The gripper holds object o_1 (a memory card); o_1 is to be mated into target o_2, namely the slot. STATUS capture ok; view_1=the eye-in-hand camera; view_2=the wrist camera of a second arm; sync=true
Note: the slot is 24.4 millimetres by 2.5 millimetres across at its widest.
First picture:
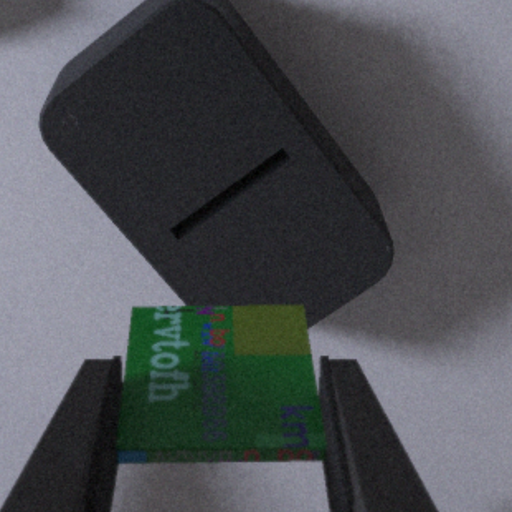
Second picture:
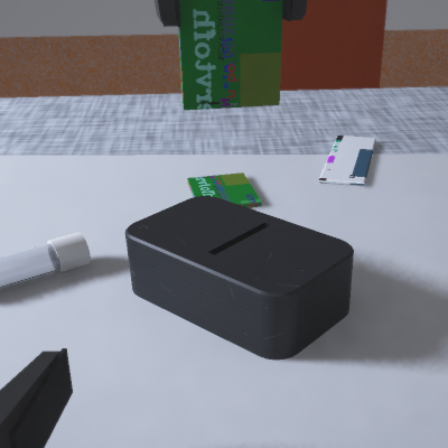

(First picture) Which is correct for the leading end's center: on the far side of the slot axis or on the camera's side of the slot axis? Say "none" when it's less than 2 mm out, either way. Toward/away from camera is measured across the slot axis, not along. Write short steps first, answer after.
The first picture: leading end at (218, 311), slot at (229, 195)
The second picture: leading end at (231, 106), slot at (240, 237)
Let g be the gap along the axis, d the offset away from the first picture's camera, and s the offset to the right in the first picture
s ≈ -2.0 mm
In the first picture it looks 16.1 mm out along the axis: 0.37 g + 0.93 d + 0.01 s = 16.1
In the second picture it looks 32.4 mm out along the axis: 0.9 g - 0.44 d + 0.09 s = 32.4
Solving: g = 37.4 mm, d = 2.5 mm
Final answer: far side

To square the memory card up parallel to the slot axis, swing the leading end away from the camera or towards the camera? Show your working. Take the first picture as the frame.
Leading end at (218, 311)
30 mm back along its center line: (221, 445)
If it were straight, that would be at (218, 433)
The difference has a component of 11.8 px away from the camera
At about 7.26 px/mm, that's 11.8 / 7.26 = 1.6 mm
Its tail end leans asin(1.6 / 30) = 3° that way, so its leading end points towards the camera
Final answer: away

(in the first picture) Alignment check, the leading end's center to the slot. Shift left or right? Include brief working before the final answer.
Leading end at (218, 311), slot at (229, 195)
Gap along the axis ≈ 37.6 mm
Pushed straight in, it lands at (217, 209)
Its miss has a component of 11.7 px left
Scale that way ≈ 5.82 px/mm
Offset = 11.7 / 5.82 = 2.0 mm
Final answer: right

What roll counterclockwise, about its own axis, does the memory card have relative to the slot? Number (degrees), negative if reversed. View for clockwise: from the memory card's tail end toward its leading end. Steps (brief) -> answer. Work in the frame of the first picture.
Across its leading end, its midline runs from (132, 312) to (303, 310)
Matched to the slot, that would run from (151, 356) to (287, 264)
So it's rolled about 38° clockwise
Final answer: -38
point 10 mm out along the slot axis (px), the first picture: (229, 217)
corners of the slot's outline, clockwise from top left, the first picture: (169, 230), (282, 147), (291, 159), (178, 240)
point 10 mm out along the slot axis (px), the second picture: (240, 205)
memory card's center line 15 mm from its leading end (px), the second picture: (231, 43)
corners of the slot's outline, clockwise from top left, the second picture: (207, 252), (264, 222), (271, 224), (214, 255)
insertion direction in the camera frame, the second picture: [0.00, 0.85, 0.53]
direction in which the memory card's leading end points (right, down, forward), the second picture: [-0.02, 0.82, 0.57]
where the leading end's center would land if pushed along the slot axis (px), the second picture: (235, 242)

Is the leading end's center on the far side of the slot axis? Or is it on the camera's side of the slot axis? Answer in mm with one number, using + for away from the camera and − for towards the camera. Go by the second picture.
-2.8

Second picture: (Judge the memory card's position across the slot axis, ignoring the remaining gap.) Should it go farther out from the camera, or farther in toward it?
Farther out from the camera, 2.8 mm.

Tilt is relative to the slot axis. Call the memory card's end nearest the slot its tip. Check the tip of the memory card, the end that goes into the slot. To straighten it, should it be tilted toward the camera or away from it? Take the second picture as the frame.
Toward the camera

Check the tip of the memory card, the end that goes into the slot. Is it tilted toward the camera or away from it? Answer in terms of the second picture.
Away from it
